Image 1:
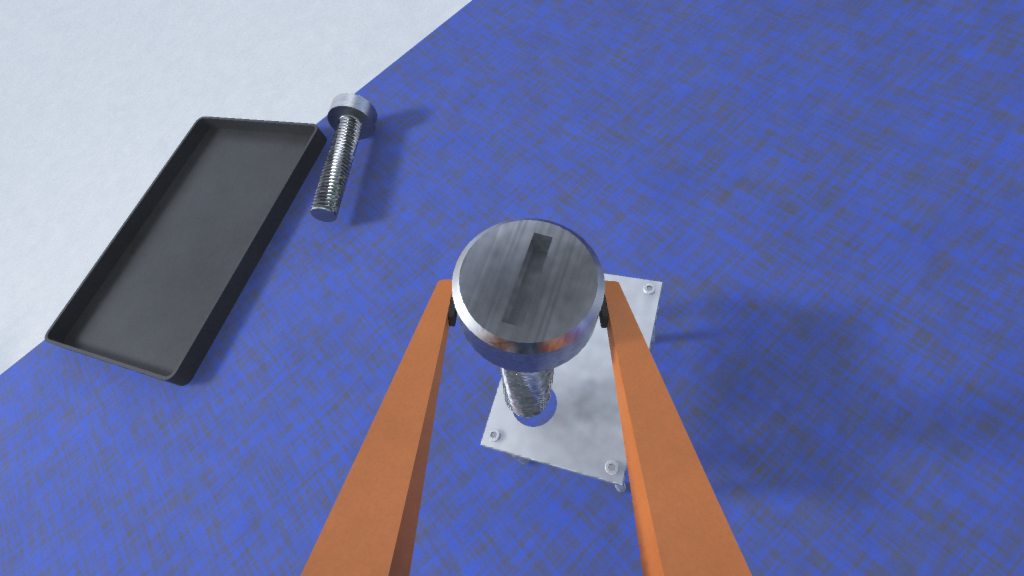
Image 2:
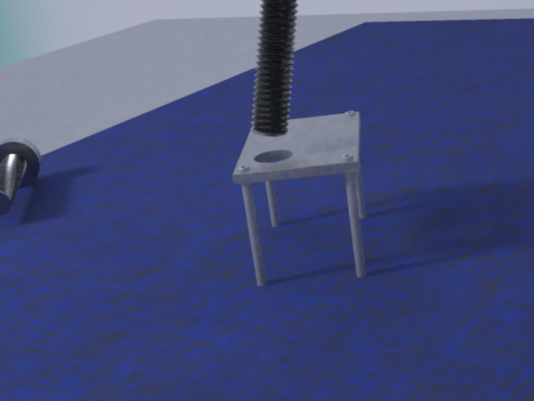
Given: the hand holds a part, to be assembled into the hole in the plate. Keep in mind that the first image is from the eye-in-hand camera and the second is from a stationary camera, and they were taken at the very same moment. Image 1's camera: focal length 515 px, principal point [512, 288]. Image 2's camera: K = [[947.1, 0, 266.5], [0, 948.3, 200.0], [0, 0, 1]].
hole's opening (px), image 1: [534, 403]
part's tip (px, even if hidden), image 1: [527, 395]
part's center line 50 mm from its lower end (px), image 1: [527, 357]
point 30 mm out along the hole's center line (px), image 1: [519, 384]
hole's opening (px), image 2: [273, 156]
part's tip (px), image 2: [269, 132]
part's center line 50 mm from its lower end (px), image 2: [276, 36]
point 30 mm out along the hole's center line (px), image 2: [265, 101]
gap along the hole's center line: 13 mm
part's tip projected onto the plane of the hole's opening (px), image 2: [272, 156]
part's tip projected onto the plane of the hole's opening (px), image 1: [533, 403]
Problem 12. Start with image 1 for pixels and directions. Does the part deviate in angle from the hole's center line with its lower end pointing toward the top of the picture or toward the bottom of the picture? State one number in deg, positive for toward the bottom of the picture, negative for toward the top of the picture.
-1
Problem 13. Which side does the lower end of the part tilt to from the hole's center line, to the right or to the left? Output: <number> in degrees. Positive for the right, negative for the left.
-12
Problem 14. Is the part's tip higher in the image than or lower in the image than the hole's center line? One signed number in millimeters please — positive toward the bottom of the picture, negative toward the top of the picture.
0
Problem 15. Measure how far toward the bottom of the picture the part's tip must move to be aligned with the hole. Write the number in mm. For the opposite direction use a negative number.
0
